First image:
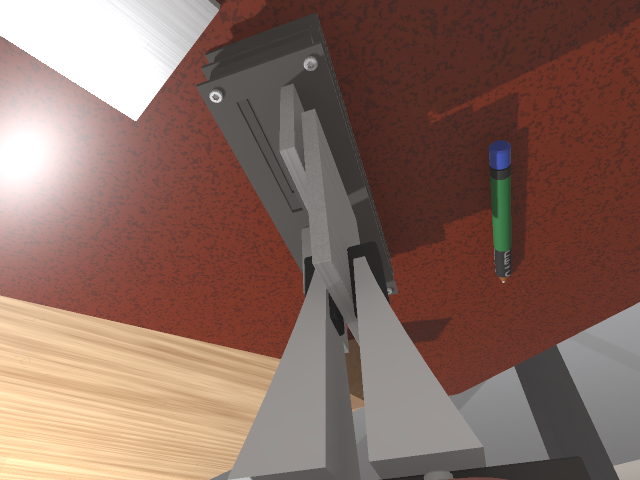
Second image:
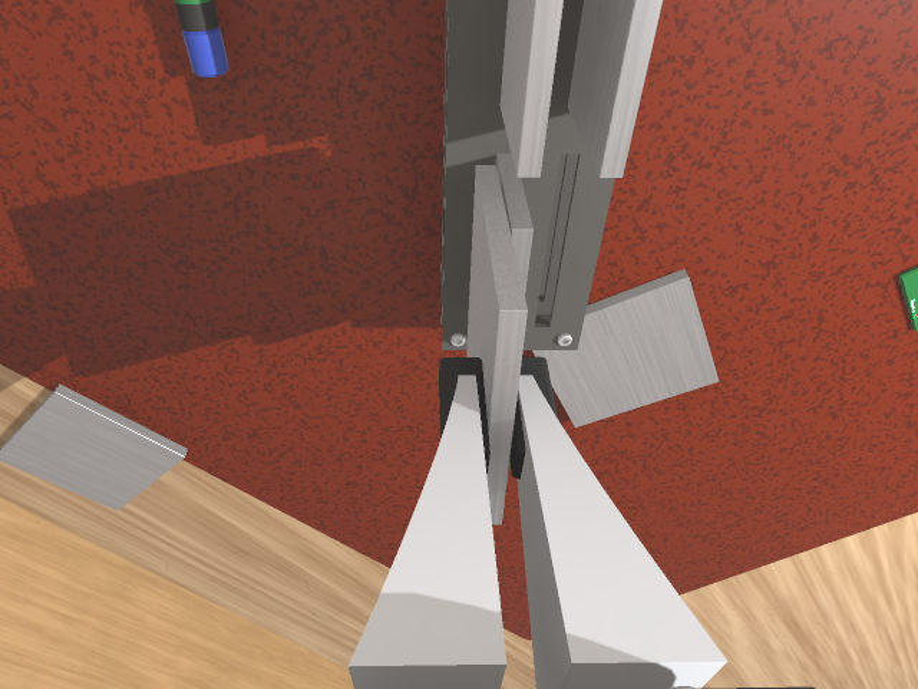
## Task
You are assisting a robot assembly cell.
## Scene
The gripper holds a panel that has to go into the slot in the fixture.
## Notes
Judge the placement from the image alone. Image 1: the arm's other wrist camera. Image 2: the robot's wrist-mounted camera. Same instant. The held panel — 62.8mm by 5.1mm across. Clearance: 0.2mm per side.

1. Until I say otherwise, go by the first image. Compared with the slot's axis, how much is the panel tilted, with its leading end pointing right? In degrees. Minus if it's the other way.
-1
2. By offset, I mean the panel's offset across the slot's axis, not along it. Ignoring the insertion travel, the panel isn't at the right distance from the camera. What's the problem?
It's too close to the camera.
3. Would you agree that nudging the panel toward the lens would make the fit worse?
Yes
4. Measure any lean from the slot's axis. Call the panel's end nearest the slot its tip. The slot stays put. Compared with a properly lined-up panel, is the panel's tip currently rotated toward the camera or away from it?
The tip is rotated 3° toward the camera.
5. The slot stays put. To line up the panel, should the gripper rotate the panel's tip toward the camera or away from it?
Rotate the tip 3° away from the camera.
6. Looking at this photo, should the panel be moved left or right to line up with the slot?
It should be moved left.
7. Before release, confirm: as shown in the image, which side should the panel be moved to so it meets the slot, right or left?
Left
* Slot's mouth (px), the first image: (273, 162)
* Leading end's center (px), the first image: (332, 172)
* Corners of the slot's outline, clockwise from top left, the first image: (236, 102), (249, 98), (303, 210), (292, 212)
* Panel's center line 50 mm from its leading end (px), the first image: (345, 275)
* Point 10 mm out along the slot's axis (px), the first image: (273, 177)
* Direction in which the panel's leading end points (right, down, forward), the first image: [-0.05, -0.78, 0.63]
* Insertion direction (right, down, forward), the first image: [-0.03, -0.74, 0.67]
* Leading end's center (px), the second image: (479, 268)
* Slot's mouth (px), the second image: (554, 250)
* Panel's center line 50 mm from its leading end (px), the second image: (494, 384)
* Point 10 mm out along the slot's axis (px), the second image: (560, 268)
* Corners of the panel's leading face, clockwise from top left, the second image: (475, 164), (495, 164), (482, 352), (466, 352)
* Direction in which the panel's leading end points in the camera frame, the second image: [-0.02, -0.62, 0.79]
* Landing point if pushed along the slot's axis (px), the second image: (476, 242)
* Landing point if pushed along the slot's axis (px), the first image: (329, 151)
